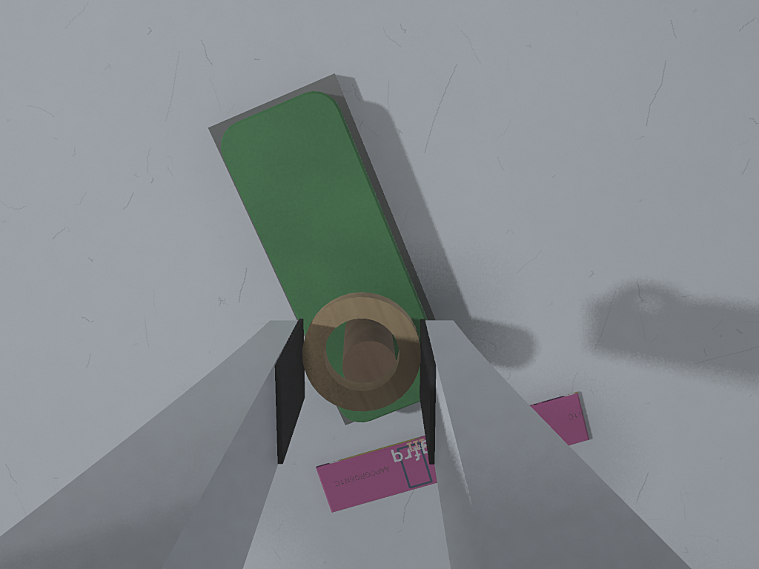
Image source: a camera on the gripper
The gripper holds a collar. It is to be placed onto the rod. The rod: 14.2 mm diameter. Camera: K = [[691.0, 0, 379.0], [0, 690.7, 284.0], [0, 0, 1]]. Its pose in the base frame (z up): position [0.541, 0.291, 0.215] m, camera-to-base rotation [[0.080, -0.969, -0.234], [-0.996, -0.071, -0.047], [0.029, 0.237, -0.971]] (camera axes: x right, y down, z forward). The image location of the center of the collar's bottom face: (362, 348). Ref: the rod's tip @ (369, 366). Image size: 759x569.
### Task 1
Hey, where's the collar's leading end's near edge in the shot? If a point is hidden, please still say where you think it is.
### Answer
(360, 292)
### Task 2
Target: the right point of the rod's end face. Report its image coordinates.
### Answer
(396, 365)
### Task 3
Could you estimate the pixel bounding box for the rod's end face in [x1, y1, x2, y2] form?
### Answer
[342, 341, 396, 392]
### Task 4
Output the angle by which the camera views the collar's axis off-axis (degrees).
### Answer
16
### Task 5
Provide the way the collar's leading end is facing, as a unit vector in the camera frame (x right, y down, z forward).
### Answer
[0.01, -0.18, 0.98]
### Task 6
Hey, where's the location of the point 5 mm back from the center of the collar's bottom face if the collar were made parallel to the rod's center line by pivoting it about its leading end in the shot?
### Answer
(362, 356)
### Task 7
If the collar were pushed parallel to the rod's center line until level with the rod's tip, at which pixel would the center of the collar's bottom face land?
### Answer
(361, 300)
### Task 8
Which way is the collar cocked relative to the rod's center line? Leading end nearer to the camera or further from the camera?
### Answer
further
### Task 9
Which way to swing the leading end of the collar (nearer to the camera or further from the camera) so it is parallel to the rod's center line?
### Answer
nearer
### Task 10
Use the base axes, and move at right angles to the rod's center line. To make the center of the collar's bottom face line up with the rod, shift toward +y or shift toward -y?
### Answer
-y
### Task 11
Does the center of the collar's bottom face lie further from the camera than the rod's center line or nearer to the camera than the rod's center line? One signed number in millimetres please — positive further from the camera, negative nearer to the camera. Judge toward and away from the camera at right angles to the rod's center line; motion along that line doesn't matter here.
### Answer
-18
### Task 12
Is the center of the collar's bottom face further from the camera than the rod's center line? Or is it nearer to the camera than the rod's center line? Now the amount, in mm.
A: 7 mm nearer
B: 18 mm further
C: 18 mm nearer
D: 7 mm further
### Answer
C
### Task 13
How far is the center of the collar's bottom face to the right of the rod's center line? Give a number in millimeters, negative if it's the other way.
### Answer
-1
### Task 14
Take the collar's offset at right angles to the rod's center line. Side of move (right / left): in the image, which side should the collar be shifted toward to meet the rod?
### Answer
Right
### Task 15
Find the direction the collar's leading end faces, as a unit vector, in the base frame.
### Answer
[-0.05, -0.04, -1.00]
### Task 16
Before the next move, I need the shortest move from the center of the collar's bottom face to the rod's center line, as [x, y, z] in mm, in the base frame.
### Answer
[-17.6, -3.4, 0.0]
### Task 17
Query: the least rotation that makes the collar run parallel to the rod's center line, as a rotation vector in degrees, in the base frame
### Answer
[2, -3, 0]
